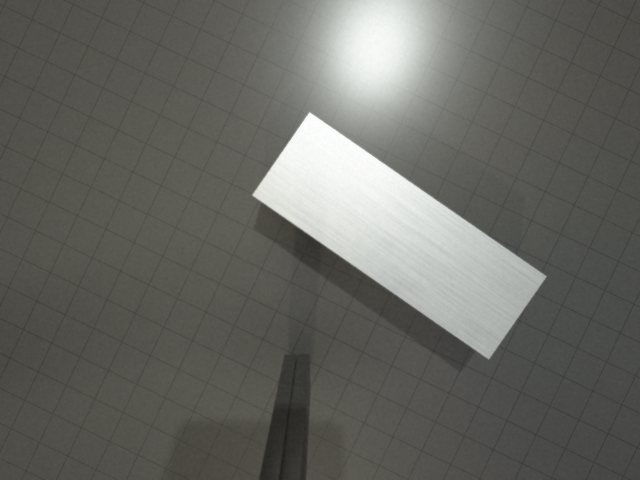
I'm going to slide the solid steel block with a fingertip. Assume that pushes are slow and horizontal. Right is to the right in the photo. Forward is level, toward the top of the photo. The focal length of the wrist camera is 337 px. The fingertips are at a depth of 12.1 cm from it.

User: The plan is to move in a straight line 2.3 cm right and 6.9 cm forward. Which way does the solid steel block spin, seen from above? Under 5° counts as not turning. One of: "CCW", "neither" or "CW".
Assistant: CW

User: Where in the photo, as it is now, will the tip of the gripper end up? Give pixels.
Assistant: (361, 180)

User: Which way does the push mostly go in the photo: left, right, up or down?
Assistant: up

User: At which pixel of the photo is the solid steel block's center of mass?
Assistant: (393, 236)
